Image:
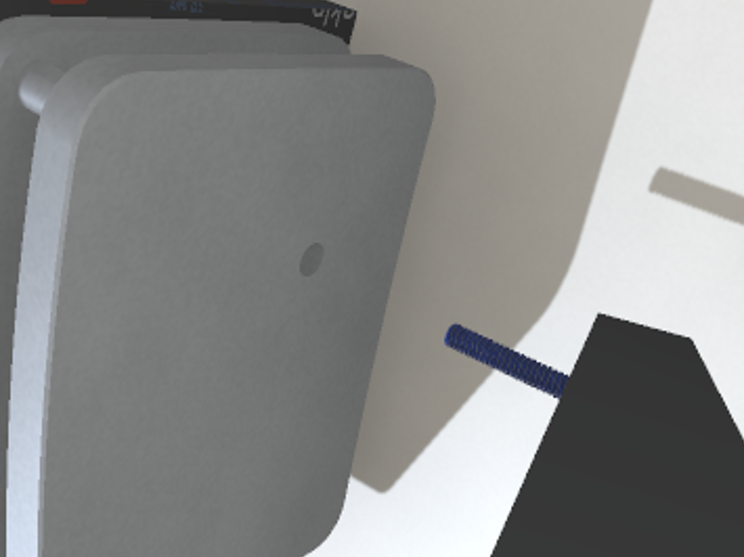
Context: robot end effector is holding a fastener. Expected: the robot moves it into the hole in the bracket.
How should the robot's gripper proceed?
It's lined up and straight, so guide it straight in.
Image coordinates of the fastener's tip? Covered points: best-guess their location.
[451, 334]
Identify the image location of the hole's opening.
[311, 259]
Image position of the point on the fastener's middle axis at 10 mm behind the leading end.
[524, 369]
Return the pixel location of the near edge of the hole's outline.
[302, 255]
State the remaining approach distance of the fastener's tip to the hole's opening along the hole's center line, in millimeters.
21.4 mm
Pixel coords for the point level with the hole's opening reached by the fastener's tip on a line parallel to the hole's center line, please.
[311, 263]
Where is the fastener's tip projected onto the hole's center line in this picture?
[451, 330]
